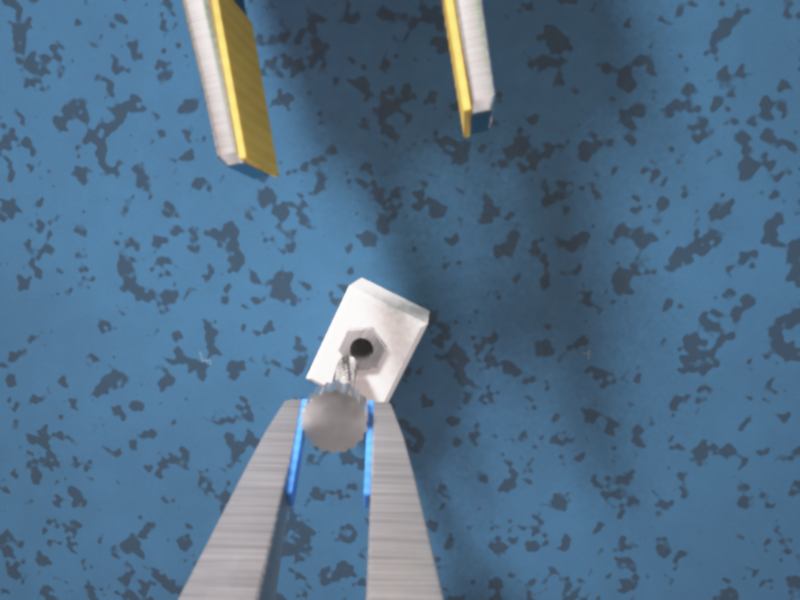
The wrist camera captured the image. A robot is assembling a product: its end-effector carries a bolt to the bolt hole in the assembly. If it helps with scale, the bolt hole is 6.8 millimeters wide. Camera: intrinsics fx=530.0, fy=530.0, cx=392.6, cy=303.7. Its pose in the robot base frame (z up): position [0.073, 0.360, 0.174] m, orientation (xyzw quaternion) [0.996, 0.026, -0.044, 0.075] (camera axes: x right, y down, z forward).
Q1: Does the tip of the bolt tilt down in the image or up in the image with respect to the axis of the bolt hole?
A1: up
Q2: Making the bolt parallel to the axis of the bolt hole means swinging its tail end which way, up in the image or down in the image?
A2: up
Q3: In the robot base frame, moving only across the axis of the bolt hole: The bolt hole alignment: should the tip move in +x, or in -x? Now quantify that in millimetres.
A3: +x, 3.5 mm
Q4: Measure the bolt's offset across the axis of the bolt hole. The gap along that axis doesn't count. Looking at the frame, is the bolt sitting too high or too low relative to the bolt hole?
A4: Too low
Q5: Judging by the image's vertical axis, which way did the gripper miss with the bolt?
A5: Down
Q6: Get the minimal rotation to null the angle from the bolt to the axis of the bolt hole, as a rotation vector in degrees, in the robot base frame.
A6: [-3, -6, 0]
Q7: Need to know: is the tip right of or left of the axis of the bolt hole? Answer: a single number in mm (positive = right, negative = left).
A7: -3.7
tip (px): (347, 365)
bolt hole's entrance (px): (361, 349)
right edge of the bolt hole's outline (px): (373, 349)
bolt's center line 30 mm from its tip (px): (337, 406)
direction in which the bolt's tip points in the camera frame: [-0.01, -0.20, 0.98]
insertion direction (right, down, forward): [0.09, -0.15, 0.98]
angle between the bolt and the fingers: 26°
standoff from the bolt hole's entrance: 3.1 mm
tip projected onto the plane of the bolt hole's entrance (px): (349, 362)
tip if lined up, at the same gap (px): (359, 352)
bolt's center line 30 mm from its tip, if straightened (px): (323, 399)
